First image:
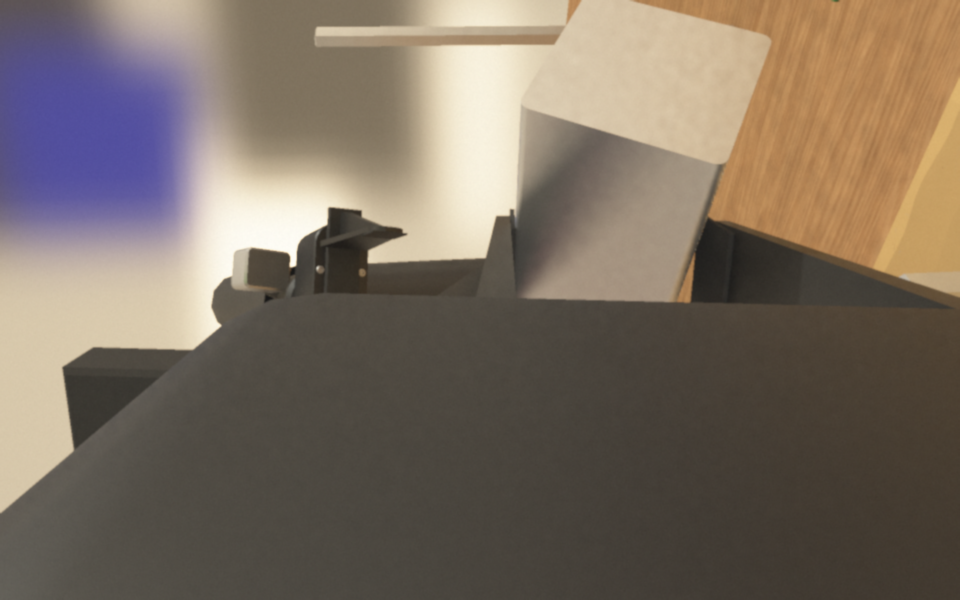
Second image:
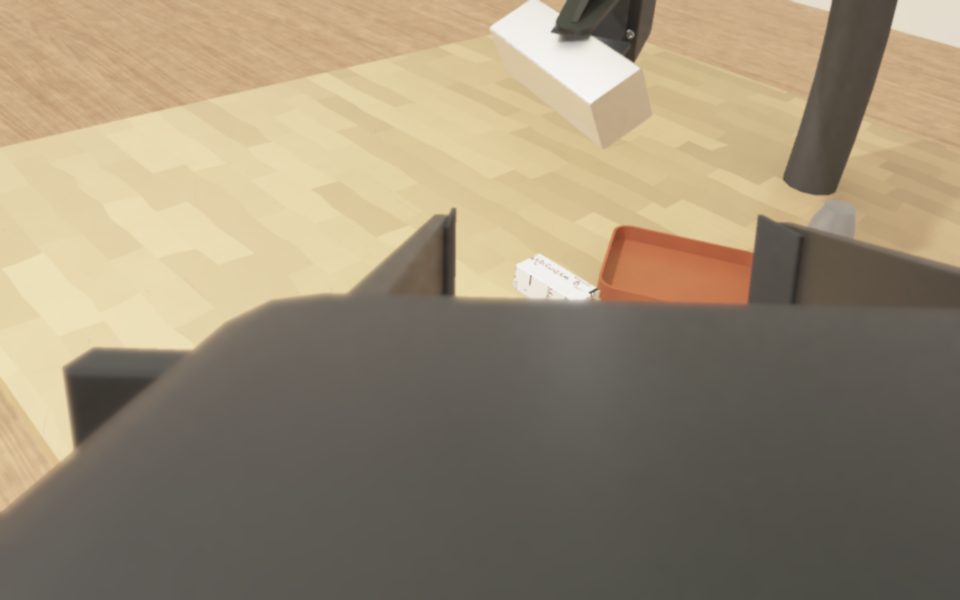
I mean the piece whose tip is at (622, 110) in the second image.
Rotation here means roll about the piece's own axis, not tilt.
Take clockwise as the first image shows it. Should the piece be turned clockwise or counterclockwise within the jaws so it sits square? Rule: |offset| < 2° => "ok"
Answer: counterclockwise
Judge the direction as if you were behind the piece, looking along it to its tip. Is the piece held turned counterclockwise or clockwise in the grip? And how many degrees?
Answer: clockwise, 22°
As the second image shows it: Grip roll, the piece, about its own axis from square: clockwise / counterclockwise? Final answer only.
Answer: counterclockwise
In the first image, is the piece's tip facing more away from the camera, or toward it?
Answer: away
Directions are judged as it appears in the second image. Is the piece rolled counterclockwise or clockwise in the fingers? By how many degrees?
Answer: counterclockwise, 22°
